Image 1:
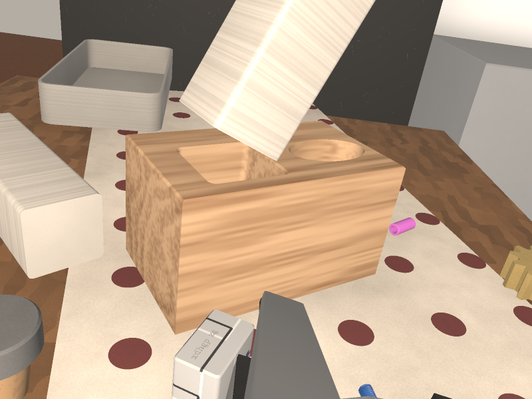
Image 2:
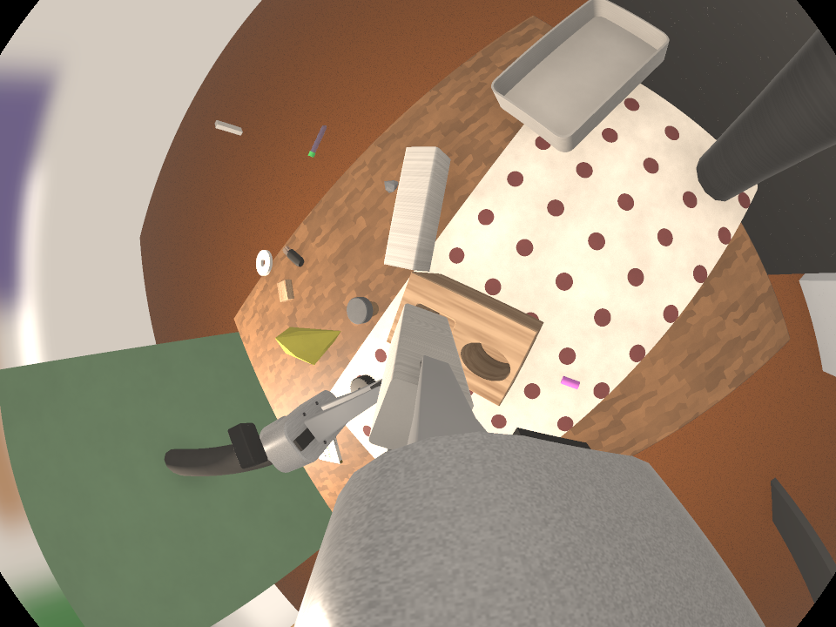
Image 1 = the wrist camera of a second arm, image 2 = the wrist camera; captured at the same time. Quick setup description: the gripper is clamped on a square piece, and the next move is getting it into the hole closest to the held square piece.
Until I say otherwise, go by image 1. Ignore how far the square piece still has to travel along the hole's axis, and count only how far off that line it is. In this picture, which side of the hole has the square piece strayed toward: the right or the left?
It has strayed toward the left.
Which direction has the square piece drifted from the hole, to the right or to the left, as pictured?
It has drifted to the left.
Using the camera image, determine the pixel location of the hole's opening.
x=231, y=160
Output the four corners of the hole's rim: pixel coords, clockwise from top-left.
x=176, y=148, x=247, y=141, x=289, y=173, x=212, y=183
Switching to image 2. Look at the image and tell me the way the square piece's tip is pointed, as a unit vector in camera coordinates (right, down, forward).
[0.00, -0.27, 0.96]
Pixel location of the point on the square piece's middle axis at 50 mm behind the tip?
x=419, y=353
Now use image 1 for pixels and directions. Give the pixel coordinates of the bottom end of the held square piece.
x=228, y=130
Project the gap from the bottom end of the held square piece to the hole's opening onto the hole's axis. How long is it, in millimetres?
14.9 mm
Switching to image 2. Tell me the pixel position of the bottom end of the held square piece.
x=419, y=330
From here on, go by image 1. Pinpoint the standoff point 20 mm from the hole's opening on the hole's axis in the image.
x=235, y=121
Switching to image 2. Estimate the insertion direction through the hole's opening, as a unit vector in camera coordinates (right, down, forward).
[0.46, -0.09, 0.88]
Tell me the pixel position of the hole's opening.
x=428, y=331
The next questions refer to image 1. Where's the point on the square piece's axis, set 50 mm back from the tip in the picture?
x=283, y=36
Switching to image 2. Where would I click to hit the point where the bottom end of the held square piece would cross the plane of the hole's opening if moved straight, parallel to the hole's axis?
x=426, y=328
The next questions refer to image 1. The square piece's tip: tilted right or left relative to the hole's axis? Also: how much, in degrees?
left, 25 degrees
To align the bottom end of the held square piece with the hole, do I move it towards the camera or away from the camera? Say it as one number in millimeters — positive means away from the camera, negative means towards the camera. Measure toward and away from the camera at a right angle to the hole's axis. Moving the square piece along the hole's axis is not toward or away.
+0.2
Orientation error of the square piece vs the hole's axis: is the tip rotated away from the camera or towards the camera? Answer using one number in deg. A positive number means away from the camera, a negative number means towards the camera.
-16
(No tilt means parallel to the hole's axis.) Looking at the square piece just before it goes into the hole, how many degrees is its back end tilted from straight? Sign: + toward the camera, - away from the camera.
-16°
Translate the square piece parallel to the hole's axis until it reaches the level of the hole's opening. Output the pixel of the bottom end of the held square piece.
x=225, y=159
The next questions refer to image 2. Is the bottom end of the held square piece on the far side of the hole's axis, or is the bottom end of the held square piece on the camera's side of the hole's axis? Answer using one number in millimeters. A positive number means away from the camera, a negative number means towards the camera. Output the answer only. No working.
+1.2
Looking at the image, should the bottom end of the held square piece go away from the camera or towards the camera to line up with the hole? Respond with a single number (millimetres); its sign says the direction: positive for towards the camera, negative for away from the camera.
+1.2
